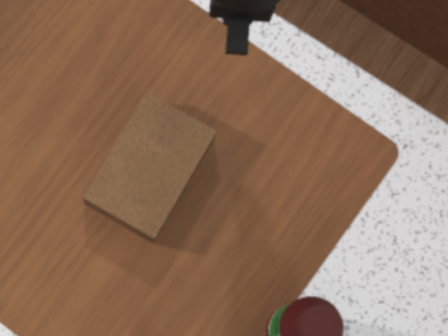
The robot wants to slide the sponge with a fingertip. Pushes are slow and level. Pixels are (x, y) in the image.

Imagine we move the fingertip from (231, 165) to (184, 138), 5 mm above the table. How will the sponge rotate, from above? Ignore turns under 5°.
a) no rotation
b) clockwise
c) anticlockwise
c
